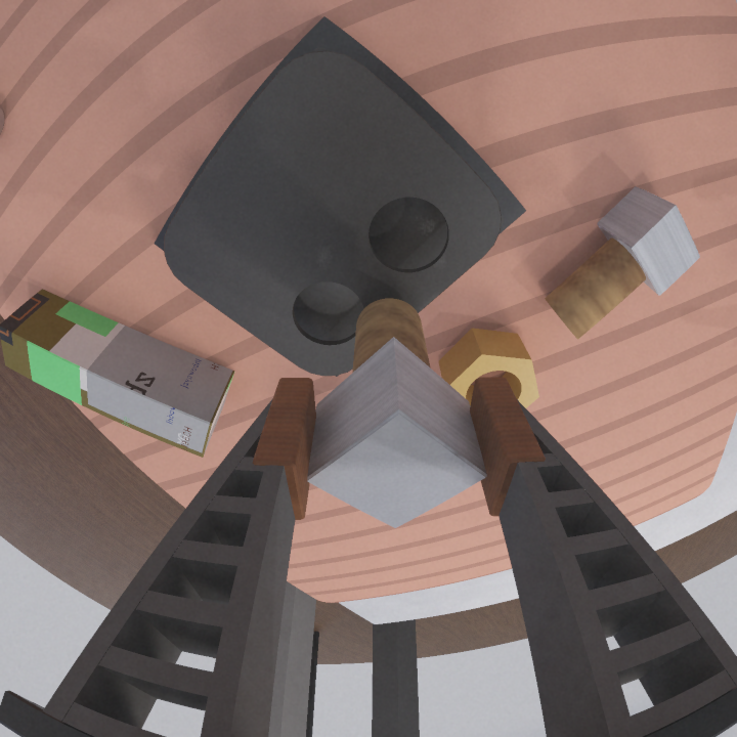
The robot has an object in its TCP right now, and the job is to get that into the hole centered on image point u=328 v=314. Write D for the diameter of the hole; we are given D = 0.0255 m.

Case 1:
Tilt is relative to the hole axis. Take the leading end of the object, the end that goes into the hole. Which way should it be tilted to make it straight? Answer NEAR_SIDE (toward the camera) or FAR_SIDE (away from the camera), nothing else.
NEAR_SIDE

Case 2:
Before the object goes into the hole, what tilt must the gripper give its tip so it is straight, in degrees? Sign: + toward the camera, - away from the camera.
+2°

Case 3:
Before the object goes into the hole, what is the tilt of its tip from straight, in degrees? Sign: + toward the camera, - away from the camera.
-2°

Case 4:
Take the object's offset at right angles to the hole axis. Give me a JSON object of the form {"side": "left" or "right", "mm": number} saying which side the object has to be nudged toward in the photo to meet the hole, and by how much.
{"side": "left", "mm": 21}

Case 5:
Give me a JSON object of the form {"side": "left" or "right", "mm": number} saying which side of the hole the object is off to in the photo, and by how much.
{"side": "right", "mm": 21}

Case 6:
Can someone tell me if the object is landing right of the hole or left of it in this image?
It's landing right of it.
